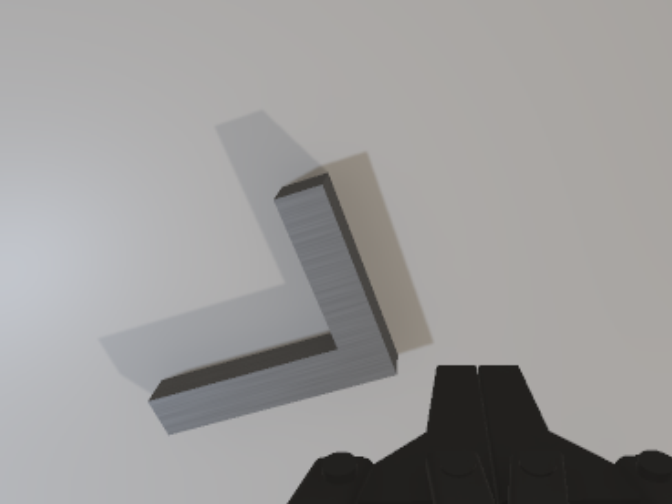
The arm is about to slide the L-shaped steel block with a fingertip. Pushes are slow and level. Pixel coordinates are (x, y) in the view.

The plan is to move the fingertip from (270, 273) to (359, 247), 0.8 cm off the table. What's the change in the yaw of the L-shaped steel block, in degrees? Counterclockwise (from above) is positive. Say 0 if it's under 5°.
-21
